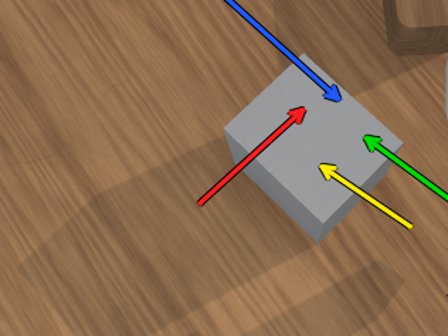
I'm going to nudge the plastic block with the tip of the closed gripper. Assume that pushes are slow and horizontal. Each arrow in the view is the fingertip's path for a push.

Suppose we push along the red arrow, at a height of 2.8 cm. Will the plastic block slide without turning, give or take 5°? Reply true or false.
false
